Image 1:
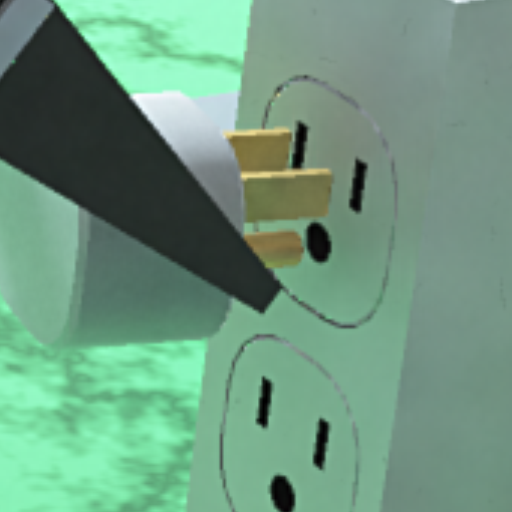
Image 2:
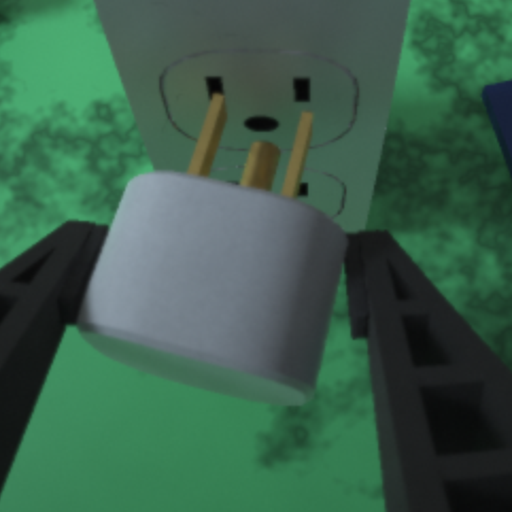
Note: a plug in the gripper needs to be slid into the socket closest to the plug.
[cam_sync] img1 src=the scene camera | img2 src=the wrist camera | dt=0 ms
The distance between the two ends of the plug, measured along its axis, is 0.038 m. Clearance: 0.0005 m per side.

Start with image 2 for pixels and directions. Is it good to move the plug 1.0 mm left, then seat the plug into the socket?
Not yet. Swing the plug's back end 12° right, pivoting on its tip. Then make that move, and slide it straight in.
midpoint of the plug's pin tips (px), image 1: (303, 207)
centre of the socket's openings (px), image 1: (323, 202)
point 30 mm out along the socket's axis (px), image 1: (138, 239)
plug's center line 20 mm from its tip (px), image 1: (164, 216)
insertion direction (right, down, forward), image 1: [0.81, -0.15, 0.56]
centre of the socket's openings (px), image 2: (259, 106)
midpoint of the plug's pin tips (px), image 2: (265, 129)
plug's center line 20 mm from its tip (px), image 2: (230, 250)
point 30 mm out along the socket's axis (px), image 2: (253, 295)
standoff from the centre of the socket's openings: 4.2 mm
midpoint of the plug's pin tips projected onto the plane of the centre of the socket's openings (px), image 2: (266, 105)
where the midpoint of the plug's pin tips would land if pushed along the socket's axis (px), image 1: (328, 202)
